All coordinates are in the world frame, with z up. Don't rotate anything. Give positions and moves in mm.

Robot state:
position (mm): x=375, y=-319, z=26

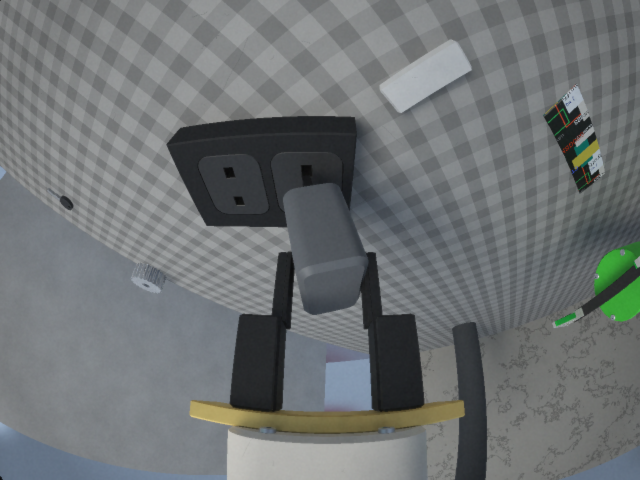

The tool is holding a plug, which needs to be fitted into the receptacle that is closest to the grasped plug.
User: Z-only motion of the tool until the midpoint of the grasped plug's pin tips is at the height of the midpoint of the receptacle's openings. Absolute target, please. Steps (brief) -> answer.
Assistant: Now at x=375, y=-319, z=26
Move by x=0, y=0, z=-5
x: 375 + 0 = 375
y: -319 + 0 = -319
z: 26 - 5 = 21
So: x=375, y=-319, z=21
